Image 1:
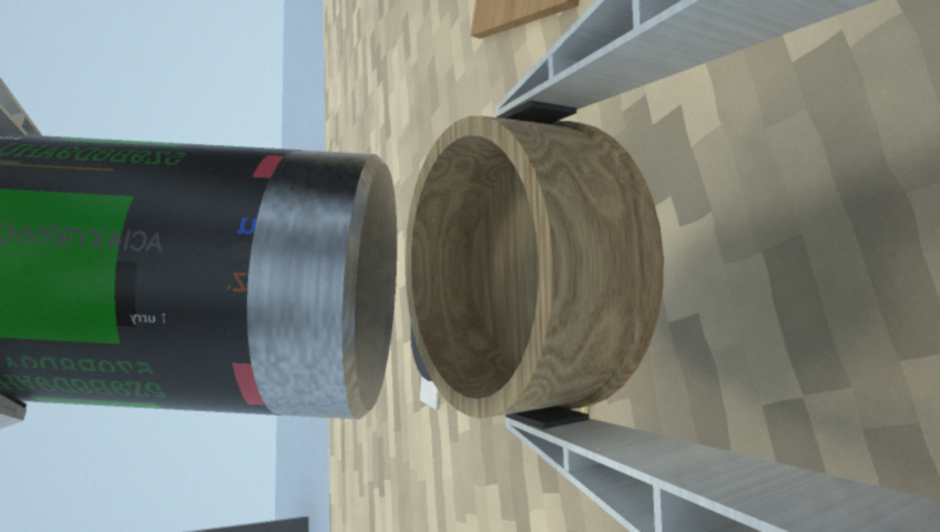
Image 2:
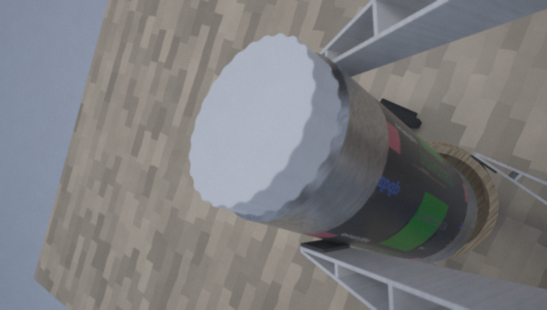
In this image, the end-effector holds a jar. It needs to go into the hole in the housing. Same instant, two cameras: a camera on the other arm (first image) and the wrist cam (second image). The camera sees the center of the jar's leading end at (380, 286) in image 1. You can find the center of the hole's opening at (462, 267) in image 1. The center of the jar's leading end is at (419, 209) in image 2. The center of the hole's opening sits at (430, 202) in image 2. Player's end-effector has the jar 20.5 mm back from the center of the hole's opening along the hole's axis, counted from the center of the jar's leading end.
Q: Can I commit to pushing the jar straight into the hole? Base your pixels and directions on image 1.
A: Not yet. Swing the jar's back end 5° down in the image and 29° closer to the camera, pivoting on its leading end. Move the jar 4.0 mm up in the image and 3.6 mm closer to the camera. Then slide it straight in.
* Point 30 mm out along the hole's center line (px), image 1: (345, 269)
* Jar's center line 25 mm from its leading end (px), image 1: (276, 280)
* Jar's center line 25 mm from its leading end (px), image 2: (401, 199)
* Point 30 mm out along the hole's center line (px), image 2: (429, 211)
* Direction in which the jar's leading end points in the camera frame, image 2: [0.69, 0.32, 0.65]
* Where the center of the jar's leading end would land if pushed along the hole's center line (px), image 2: (421, 202)
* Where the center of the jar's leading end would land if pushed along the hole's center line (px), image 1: (456, 283)
